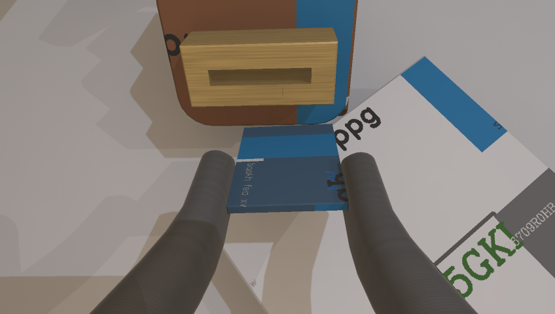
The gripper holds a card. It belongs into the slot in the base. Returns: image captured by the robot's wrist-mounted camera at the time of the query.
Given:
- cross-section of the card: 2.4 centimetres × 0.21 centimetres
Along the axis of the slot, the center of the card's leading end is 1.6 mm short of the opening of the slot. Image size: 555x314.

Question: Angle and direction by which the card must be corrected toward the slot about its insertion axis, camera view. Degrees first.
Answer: 2° clockwise

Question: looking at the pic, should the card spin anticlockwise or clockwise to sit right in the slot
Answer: clockwise

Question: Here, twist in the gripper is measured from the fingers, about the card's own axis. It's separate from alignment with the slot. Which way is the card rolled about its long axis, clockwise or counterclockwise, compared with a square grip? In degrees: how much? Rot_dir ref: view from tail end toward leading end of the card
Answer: counterclockwise, 4°

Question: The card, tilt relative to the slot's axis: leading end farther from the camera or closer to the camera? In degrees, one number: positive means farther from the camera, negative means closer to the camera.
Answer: 1

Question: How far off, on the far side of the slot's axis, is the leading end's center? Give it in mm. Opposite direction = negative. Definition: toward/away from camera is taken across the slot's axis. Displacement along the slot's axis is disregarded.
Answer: 13

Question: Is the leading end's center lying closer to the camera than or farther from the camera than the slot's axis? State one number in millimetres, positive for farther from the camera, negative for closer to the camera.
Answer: 13

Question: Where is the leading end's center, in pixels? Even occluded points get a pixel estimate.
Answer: (288, 128)

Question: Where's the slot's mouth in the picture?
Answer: (259, 77)

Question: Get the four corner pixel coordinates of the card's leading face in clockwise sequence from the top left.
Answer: (244, 127), (332, 123), (332, 130), (245, 133)

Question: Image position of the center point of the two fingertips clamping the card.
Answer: (287, 171)

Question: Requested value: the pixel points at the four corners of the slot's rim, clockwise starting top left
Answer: (207, 70), (311, 67), (311, 83), (210, 85)

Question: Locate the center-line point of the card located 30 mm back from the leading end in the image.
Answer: (287, 201)

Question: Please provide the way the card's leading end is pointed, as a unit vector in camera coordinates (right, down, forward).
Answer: [0.03, -0.56, 0.83]

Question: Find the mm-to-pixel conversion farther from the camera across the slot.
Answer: 3.7

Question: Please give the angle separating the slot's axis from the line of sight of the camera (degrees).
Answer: 23°

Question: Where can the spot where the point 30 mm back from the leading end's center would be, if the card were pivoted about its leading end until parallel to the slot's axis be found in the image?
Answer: (287, 204)

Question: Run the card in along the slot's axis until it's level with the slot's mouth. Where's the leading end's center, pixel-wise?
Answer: (288, 125)
